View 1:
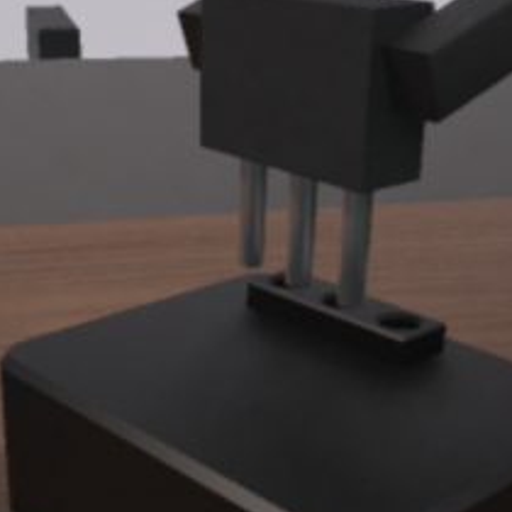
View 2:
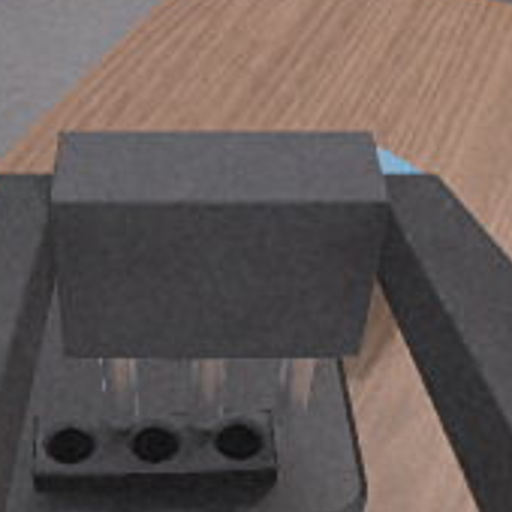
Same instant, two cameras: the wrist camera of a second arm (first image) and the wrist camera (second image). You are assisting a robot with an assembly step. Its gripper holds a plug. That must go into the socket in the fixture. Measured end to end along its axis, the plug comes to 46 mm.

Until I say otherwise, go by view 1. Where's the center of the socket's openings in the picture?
(342, 300)

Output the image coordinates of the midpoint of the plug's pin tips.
(299, 282)

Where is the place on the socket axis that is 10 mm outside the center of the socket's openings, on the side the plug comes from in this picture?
(346, 242)

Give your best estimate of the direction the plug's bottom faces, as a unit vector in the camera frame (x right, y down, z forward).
[-0.01, 0.91, 0.40]

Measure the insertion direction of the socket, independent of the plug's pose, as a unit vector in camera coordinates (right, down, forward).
[-0.01, 0.91, 0.40]

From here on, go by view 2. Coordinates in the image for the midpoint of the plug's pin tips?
(205, 416)

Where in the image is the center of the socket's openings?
(154, 441)

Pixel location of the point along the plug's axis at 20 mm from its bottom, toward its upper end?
(210, 323)

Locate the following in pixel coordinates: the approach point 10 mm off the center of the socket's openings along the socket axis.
(154, 398)

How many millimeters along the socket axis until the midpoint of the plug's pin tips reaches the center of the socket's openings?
2 mm

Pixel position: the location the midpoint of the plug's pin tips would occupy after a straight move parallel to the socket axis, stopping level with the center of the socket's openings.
(204, 424)

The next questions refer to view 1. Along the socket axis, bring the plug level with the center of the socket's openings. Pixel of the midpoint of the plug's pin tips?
(298, 292)

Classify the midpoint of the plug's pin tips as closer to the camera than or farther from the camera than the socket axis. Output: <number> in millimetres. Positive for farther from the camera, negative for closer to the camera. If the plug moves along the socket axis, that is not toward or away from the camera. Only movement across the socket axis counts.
3

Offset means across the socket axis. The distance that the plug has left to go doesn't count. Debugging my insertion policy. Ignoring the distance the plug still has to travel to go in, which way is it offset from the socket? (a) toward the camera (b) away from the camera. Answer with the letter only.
b

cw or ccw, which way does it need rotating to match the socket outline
ccw

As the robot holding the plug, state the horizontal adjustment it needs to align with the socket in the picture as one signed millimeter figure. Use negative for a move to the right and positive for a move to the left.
-7 mm

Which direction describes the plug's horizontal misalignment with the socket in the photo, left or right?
Left

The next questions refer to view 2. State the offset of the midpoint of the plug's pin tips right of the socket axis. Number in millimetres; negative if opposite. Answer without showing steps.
7

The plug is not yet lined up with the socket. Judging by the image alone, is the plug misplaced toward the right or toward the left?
Toward the right
